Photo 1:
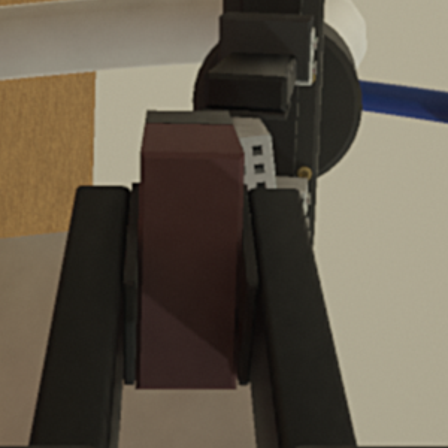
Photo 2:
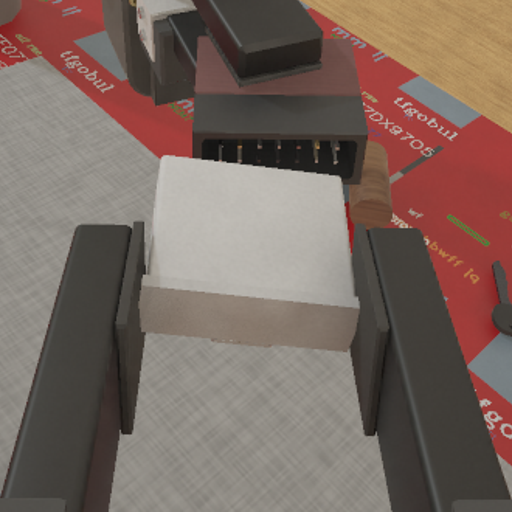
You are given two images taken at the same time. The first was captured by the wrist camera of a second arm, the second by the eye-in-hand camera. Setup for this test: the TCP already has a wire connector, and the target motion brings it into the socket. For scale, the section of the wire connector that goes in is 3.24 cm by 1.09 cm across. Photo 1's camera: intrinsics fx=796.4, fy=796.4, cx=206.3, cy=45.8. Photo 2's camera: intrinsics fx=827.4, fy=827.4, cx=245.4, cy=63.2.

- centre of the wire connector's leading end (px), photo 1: x=254, y=206
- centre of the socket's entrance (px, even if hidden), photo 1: x=184, y=205
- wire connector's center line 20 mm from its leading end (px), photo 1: x=245, y=182
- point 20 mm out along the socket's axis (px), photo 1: x=183, y=177
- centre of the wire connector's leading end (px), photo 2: x=247, y=185
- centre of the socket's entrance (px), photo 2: x=278, y=159
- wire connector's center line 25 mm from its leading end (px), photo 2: x=248, y=301
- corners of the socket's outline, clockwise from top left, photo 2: x=201, y=138, x=358, y=140, x=352, y=179, x=202, y=177
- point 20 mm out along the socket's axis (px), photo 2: x=282, y=230
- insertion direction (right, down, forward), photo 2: [-0.01, -0.61, 0.80]
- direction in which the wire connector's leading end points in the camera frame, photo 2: [0.00, -0.61, 0.79]
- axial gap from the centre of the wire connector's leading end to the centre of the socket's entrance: 23.9 mm
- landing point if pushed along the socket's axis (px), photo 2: x=246, y=100
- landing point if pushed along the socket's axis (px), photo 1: x=266, y=243

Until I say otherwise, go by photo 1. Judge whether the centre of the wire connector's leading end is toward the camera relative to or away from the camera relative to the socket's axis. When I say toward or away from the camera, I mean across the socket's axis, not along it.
away

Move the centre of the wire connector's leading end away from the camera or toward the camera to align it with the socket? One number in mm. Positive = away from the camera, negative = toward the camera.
-11.1

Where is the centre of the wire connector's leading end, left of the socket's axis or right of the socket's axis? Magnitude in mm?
right, 14.0 mm

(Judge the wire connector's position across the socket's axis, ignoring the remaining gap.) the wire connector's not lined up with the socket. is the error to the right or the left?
to the right

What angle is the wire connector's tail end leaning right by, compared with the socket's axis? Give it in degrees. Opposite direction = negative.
0

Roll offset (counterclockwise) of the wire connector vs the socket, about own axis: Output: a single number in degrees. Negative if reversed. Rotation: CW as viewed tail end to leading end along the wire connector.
-8

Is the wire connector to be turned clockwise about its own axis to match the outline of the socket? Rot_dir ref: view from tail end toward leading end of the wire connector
no

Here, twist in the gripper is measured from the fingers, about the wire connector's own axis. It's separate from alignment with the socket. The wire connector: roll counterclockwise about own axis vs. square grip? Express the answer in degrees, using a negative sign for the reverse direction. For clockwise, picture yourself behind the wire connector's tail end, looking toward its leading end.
-8
